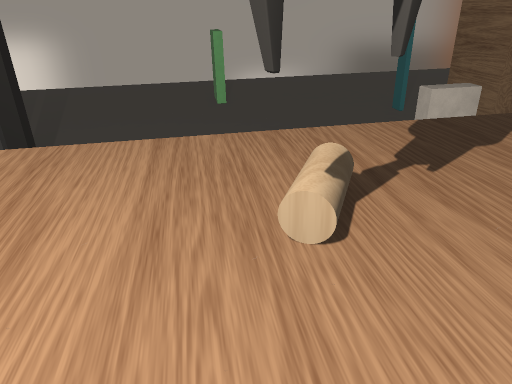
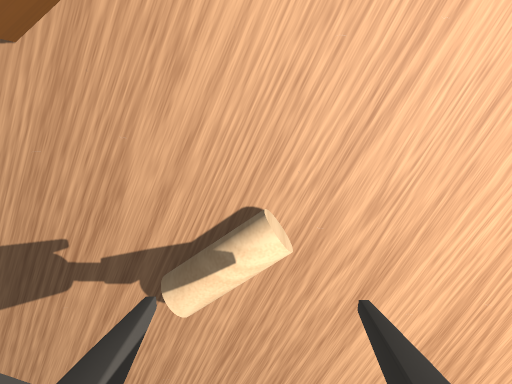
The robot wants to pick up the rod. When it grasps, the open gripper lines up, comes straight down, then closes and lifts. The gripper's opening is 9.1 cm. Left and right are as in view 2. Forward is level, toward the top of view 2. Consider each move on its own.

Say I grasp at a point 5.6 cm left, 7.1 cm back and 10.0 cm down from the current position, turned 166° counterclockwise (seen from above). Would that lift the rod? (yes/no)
no

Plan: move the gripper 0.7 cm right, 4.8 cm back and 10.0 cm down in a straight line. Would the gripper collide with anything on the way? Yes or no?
Yes

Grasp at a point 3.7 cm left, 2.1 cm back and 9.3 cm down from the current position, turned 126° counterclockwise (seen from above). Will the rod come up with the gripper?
Yes
